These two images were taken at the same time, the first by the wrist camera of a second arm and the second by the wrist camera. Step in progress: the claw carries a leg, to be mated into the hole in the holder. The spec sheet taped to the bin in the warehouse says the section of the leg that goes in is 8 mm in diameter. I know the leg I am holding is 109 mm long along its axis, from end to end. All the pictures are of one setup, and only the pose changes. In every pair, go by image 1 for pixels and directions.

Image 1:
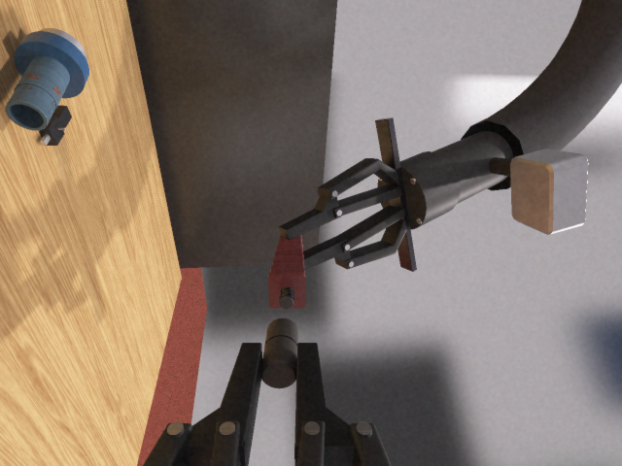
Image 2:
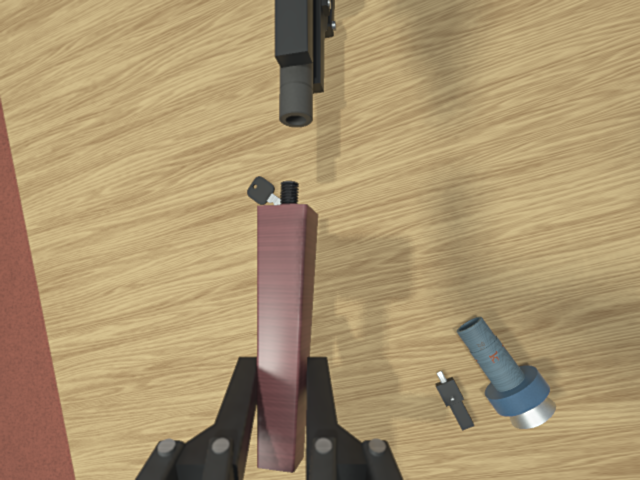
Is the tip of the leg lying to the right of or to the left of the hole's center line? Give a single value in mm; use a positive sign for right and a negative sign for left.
0

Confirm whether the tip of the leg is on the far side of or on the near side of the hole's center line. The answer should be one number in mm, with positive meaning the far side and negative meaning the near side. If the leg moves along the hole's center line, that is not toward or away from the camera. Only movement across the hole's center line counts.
2

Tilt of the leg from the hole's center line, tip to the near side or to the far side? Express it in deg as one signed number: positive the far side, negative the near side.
-1.2

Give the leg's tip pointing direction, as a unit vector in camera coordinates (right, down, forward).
[0.01, 0.36, -0.93]

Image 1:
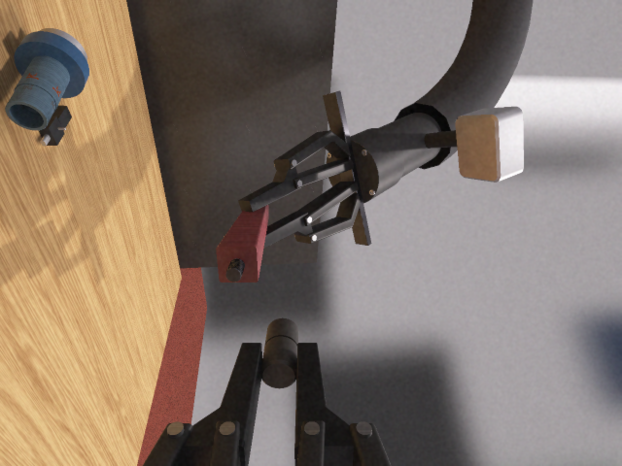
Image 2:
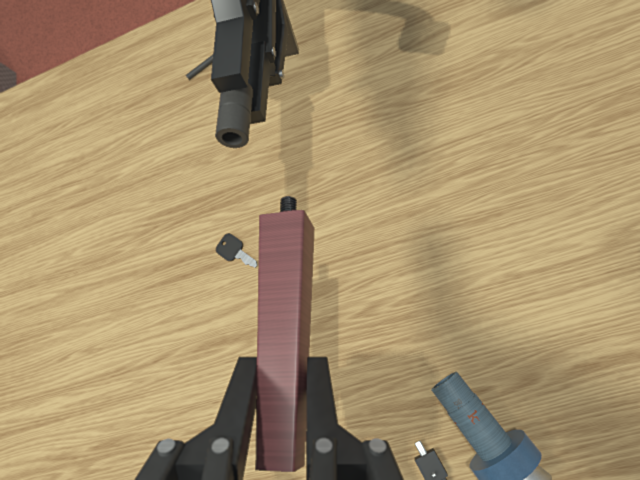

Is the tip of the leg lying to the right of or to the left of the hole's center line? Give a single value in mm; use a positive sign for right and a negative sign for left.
-29

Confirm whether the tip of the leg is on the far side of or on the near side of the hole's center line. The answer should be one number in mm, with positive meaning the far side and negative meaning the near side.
-12

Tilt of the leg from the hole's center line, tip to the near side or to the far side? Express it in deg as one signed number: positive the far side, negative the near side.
0.0

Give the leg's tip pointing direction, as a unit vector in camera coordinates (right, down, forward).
[0.00, 0.38, -0.93]

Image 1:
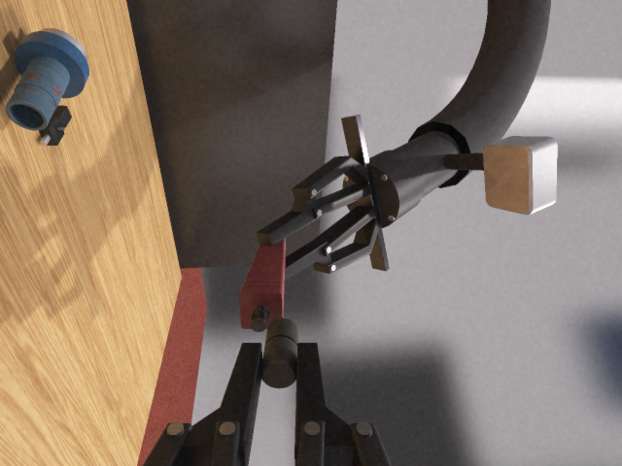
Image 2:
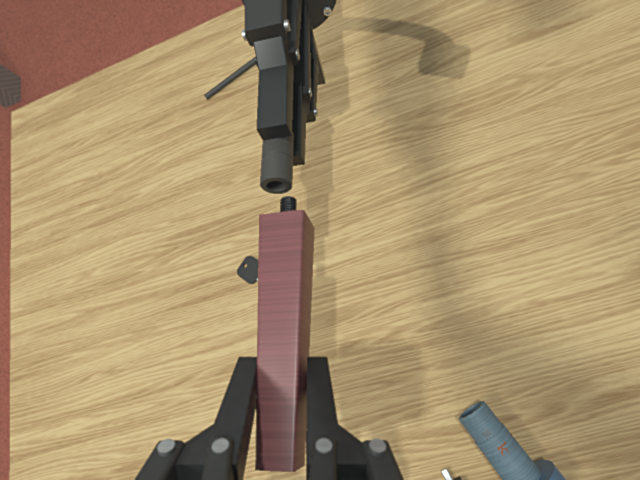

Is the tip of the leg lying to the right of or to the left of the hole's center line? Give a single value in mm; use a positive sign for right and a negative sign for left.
-12

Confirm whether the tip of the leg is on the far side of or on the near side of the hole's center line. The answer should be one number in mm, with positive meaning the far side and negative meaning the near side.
0

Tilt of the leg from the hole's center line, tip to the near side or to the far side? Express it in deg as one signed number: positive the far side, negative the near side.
0.0

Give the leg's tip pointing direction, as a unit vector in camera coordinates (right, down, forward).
[0.00, 0.38, -0.93]
